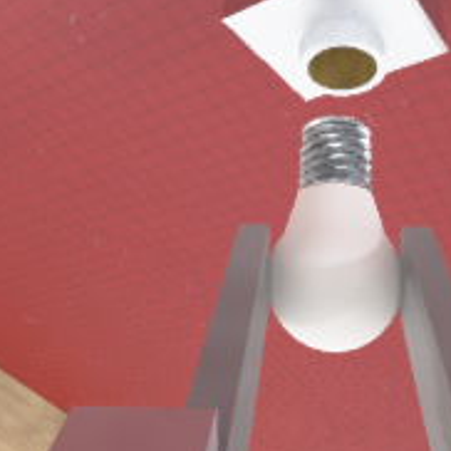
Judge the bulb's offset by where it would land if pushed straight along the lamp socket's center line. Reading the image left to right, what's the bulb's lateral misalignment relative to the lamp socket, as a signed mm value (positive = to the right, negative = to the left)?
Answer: -1.8 mm
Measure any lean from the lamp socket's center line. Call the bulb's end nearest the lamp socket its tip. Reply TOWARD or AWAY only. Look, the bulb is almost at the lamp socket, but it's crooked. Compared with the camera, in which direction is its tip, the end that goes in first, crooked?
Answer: TOWARD
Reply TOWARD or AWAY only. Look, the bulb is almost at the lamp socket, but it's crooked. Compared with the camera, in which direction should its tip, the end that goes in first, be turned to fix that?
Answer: AWAY
